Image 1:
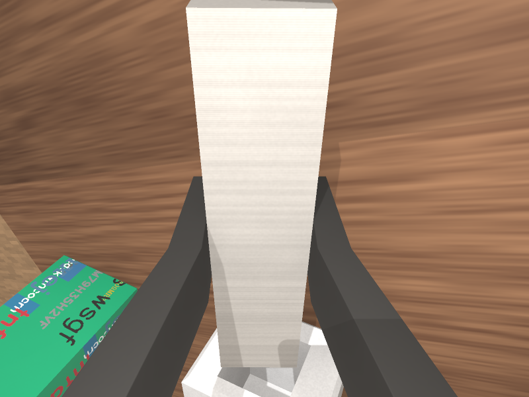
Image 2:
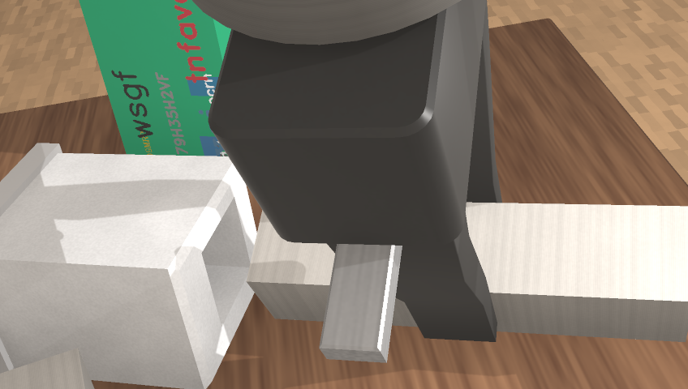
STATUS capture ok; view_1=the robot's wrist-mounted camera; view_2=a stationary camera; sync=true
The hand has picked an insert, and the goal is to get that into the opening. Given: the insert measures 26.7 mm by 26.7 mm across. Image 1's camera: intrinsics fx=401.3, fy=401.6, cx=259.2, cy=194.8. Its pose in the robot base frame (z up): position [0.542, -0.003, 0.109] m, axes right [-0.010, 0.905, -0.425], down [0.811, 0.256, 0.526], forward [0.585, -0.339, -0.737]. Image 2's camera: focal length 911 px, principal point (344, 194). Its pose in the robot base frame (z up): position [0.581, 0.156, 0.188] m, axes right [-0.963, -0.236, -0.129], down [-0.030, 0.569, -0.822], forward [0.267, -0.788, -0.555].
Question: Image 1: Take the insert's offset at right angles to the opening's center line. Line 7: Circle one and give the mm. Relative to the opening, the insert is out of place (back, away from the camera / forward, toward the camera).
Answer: Back, away from the camera, 3.6 mm

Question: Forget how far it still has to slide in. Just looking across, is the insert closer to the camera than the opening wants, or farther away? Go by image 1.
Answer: farther away

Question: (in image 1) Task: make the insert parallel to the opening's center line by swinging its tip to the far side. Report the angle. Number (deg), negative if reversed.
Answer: -1.2

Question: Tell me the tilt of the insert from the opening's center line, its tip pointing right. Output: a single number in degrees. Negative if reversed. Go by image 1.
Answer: 0.2

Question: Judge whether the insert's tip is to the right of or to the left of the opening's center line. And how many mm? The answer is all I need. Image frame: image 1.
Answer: 2.9 mm left

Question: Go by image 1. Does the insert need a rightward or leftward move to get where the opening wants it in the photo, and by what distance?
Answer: Rightward, 2.9 mm

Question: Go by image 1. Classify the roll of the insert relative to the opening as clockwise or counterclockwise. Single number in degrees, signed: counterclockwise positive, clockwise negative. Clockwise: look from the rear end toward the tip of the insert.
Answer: 25.1

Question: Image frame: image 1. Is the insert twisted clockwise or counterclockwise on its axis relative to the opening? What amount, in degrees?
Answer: 25.1 deg counterclockwise
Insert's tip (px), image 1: (258, 334)
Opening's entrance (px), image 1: (265, 360)
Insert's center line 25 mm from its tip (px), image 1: (259, 290)
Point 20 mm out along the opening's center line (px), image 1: (266, 328)
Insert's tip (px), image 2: (269, 259)
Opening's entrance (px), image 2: (228, 260)
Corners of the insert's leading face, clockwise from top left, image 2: (264, 198), (290, 240), (274, 318), (246, 281)
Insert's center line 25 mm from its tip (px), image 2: (350, 262)
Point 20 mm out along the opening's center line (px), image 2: (292, 264)
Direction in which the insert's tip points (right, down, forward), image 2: [-0.96, -0.02, 0.28]
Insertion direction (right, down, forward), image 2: [-0.96, -0.03, 0.27]
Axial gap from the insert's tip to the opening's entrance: 11.4 mm
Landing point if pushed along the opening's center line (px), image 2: (234, 257)
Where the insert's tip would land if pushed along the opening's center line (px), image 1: (258, 351)

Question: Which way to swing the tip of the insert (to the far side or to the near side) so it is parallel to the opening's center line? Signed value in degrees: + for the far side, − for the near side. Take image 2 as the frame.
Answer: -1.0

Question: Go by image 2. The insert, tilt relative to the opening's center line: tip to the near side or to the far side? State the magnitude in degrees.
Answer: 1.0 deg to the far side
